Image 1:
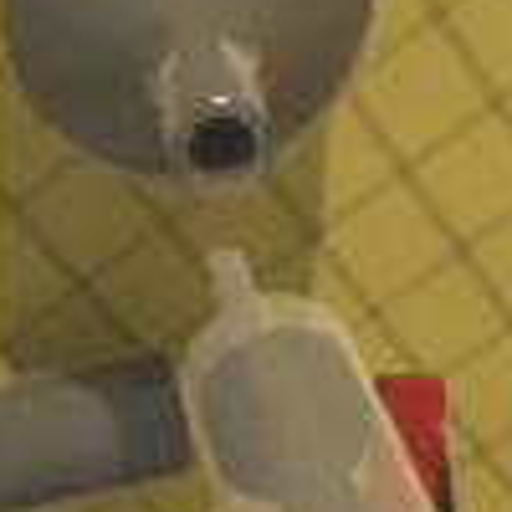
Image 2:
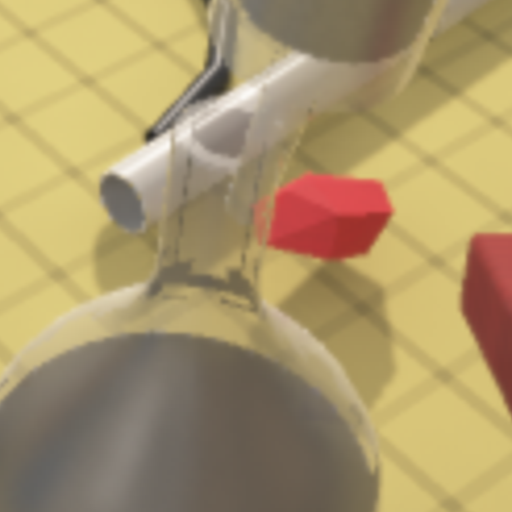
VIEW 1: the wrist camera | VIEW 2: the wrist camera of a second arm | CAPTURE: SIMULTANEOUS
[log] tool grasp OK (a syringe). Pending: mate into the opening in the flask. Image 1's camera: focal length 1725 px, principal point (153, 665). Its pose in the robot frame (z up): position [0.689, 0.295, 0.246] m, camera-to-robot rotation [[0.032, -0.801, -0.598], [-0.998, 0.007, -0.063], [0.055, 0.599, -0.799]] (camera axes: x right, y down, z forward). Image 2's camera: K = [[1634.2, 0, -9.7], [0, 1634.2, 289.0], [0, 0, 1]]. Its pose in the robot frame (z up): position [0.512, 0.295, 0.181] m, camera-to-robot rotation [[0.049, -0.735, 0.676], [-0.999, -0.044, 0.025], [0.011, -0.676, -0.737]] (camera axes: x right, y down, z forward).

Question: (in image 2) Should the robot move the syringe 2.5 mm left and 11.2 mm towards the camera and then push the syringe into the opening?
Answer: Not yet. That move goes the wrong way. Swing the syringe's rear end 7° left and 4° away from the camera, pivoting on its tip. Move the syringe 2.5 mm left and 11.2 mm away from the camera. Then guide it straight in.
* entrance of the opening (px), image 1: (221, 150)
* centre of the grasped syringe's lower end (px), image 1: (223, 263)
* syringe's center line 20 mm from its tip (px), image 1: (264, 365)
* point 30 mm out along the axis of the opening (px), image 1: (251, 276)
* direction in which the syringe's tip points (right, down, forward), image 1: [-0.17, -0.66, 0.73]
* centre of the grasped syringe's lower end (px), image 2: (245, 209)
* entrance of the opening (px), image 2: (229, 131)
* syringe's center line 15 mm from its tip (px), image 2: (290, 91)
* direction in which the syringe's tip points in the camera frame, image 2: [-0.12, 0.60, 0.79]
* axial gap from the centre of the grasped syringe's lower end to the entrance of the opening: 1.1 mm
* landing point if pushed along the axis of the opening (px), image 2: (243, 218)
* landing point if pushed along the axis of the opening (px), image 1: (222, 258)
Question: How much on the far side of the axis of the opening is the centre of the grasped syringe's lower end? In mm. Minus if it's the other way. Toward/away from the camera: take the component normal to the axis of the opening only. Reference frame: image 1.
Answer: 11.2
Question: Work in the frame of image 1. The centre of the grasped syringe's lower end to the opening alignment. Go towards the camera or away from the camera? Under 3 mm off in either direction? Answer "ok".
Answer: towards
